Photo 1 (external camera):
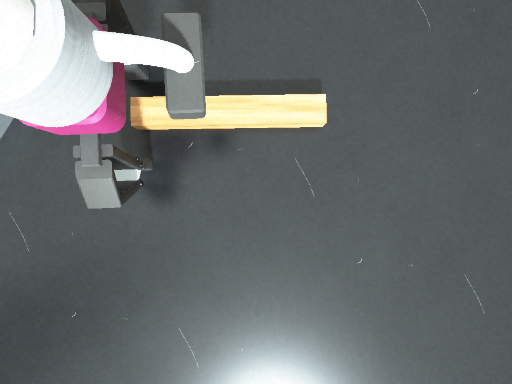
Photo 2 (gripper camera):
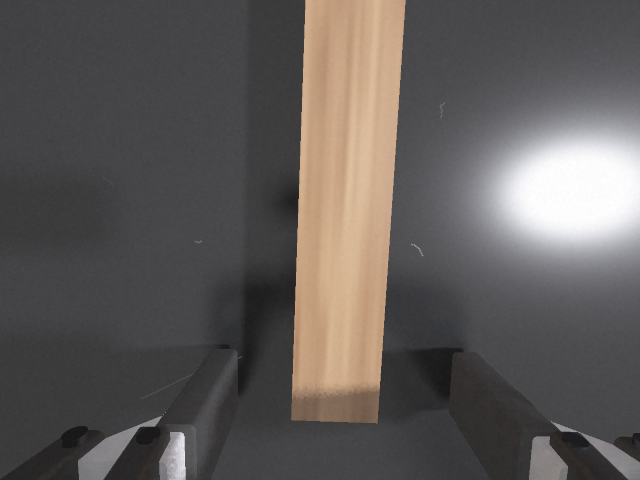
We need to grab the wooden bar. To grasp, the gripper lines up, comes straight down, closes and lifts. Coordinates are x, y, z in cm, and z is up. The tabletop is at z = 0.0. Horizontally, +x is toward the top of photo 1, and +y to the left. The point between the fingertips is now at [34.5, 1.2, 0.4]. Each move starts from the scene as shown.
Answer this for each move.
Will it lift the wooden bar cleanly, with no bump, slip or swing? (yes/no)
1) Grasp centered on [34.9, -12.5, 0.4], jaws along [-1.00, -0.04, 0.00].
yes
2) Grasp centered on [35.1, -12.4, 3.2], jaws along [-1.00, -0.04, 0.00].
no
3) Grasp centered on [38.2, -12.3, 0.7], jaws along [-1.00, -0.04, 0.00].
no
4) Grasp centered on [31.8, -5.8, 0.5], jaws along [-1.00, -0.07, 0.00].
no
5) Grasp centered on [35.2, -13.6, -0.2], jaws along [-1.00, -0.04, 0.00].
no
